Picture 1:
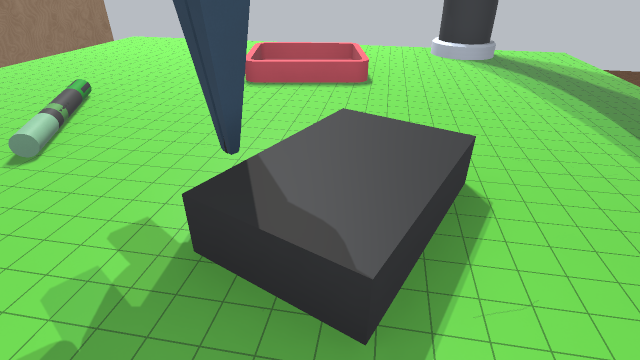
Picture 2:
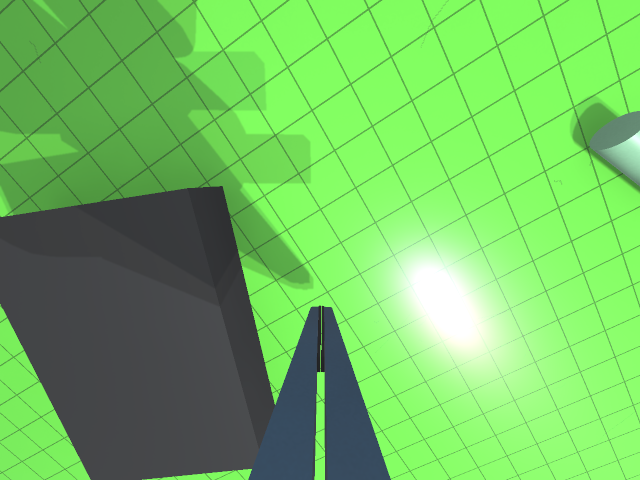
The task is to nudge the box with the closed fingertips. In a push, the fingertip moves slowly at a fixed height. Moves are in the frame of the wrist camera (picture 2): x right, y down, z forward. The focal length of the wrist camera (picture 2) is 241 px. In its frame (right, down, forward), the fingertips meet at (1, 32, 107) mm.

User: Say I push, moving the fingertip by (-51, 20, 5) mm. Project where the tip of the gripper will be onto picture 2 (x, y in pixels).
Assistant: (211, 350)

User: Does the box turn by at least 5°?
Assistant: Yes
